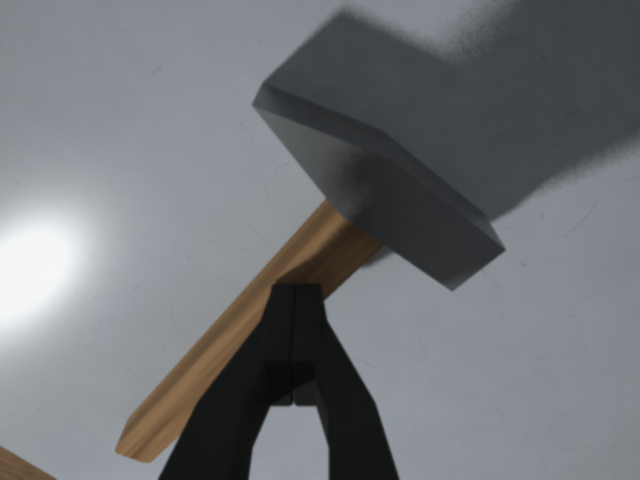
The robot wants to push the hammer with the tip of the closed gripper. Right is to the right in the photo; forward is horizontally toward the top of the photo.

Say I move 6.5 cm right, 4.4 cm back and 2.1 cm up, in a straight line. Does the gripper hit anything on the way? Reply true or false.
false

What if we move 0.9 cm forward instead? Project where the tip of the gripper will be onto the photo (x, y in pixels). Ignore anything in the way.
(297, 286)
